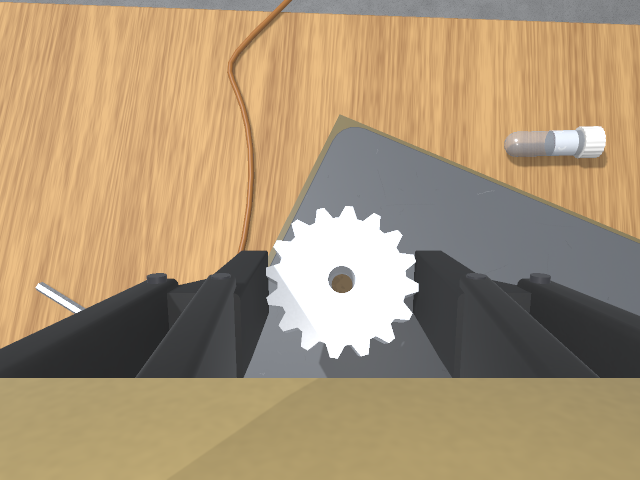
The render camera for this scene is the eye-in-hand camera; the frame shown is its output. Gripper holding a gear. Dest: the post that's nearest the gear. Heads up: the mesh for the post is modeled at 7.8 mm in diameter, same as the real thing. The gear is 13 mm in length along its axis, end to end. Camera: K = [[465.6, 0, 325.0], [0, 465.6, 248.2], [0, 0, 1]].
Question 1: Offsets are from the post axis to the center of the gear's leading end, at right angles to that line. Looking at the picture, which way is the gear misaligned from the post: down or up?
Down
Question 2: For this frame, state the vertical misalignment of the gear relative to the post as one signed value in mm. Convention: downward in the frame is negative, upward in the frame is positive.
-1.3 mm
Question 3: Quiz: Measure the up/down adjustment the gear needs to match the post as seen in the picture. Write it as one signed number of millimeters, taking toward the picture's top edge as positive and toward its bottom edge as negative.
+1.3 mm
